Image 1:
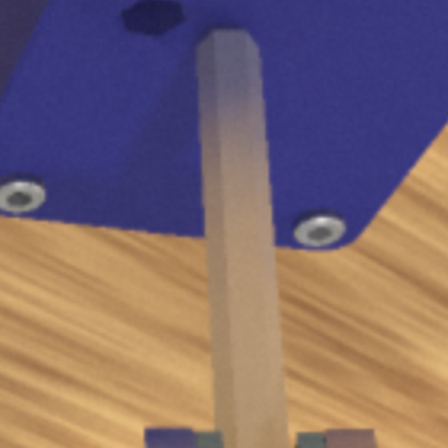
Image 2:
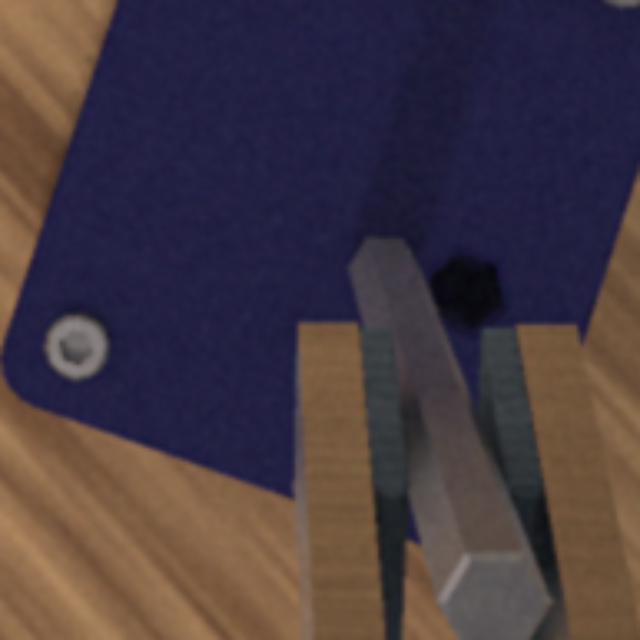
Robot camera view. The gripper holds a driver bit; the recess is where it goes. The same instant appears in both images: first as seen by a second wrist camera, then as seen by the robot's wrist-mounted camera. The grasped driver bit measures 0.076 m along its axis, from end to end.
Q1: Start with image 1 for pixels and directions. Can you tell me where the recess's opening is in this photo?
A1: (153, 22)
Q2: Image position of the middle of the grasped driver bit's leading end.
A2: (227, 45)
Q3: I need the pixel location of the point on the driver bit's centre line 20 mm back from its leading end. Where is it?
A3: (239, 237)
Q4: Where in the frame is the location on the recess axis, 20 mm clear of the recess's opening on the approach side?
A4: (180, 228)
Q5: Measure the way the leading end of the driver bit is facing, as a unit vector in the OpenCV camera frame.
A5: [0.01, -0.72, 0.70]
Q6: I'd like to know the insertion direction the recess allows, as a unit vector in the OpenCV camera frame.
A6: [-0.07, -0.79, 0.62]
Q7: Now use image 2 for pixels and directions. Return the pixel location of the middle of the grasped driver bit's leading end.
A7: (383, 267)
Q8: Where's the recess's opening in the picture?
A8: (466, 291)
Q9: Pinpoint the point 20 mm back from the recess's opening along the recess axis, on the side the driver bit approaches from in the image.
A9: (470, 321)
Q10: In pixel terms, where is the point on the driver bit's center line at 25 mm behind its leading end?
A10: (409, 346)
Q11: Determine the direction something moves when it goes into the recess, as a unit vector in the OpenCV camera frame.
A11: [0.10, 0.08, 0.99]
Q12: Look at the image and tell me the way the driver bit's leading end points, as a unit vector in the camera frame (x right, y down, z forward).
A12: [0.02, -0.03, 1.00]
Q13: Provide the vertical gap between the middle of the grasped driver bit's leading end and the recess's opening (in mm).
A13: 1.6
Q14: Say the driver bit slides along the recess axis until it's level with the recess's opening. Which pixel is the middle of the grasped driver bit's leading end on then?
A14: (384, 265)
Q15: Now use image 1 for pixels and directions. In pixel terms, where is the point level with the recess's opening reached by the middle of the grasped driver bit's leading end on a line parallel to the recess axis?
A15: (225, 30)
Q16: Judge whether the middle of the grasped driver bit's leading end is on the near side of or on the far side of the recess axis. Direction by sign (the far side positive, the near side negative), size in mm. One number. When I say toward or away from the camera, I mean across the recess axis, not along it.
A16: 2.5
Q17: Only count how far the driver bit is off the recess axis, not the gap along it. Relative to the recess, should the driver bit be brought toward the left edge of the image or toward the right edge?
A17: It should be brought toward the left edge.
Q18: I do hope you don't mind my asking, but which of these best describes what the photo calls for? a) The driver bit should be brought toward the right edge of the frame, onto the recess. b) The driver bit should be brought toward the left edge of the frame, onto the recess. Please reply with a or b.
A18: b
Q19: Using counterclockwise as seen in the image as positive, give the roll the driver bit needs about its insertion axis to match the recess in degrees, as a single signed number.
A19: -17.9
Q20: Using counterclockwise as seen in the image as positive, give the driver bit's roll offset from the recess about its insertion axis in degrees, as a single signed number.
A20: 17.9
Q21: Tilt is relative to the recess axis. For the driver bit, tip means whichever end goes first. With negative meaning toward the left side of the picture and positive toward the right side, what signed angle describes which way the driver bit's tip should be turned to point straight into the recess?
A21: -3.9°
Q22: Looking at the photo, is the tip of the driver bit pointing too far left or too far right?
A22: It's pointing too far right.
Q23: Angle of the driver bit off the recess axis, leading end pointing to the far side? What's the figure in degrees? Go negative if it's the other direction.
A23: 6.7
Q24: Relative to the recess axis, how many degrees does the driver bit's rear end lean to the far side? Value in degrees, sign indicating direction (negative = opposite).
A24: -6.7
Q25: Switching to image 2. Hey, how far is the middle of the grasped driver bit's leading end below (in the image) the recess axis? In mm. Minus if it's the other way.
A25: -1.8
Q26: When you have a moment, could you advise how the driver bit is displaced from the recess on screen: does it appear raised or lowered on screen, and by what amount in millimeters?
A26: Raised, 1.8 mm
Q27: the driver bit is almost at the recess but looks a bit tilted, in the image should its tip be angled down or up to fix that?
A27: its tip should be angled down.
